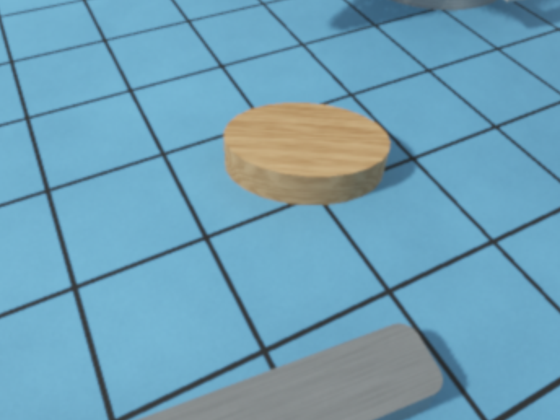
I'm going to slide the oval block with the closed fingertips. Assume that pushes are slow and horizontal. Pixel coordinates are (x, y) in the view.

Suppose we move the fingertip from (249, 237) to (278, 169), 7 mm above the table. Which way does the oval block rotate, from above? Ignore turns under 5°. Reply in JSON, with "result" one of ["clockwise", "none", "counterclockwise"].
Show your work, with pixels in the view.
In the view, it goes mostly up.
The center of mass is at (305, 151).
The push's line passes left of the center of mass.
Pushing up, left of the center of mass, turns it clockwise.
Answer: {"result": "clockwise"}
